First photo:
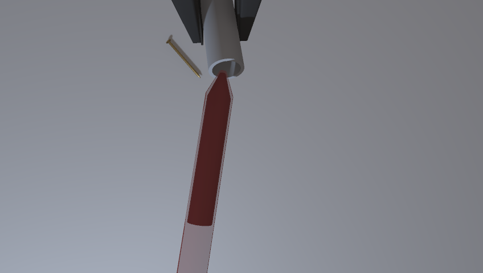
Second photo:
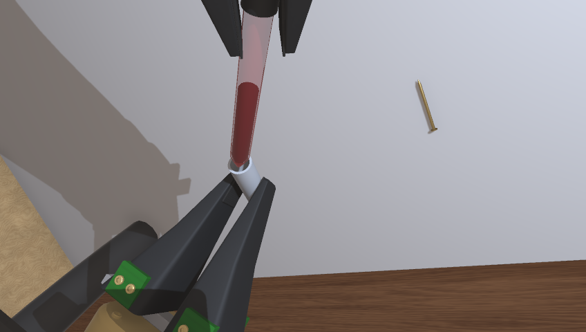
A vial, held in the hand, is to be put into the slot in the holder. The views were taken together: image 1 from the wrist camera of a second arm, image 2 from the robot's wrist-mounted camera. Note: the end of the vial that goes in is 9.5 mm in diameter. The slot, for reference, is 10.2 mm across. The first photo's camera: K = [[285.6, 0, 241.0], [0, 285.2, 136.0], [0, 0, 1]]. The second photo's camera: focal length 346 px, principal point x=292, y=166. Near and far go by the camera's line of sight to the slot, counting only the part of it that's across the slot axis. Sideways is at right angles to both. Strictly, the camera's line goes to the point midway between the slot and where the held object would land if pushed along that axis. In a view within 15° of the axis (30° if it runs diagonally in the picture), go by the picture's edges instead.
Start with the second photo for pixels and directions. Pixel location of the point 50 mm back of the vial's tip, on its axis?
x=248, y=91
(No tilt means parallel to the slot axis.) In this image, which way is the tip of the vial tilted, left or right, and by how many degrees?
Left, 20 degrees
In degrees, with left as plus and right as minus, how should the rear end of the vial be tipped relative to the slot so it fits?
+20°
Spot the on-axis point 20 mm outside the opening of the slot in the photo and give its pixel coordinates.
x=227, y=140
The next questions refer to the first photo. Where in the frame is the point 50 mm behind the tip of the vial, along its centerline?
x=200, y=219
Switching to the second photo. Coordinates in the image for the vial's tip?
x=238, y=165
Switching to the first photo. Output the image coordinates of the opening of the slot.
x=226, y=69
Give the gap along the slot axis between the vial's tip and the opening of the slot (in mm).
1.8 mm
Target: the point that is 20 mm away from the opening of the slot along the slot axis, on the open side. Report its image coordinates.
x=234, y=121
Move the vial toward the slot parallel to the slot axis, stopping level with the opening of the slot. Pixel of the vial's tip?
x=222, y=66
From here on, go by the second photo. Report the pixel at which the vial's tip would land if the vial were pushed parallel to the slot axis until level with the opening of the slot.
x=239, y=167
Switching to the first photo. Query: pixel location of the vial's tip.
x=223, y=71
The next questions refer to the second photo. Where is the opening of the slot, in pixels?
x=239, y=163
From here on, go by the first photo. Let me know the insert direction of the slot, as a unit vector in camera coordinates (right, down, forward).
[-0.14, -0.93, 0.35]
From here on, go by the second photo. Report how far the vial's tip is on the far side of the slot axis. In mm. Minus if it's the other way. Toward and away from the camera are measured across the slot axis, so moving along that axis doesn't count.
-2.1
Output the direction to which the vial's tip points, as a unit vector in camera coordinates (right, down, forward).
[-0.20, 0.57, 0.80]
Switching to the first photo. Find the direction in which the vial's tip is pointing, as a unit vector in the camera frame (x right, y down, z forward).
[0.14, -0.98, 0.12]
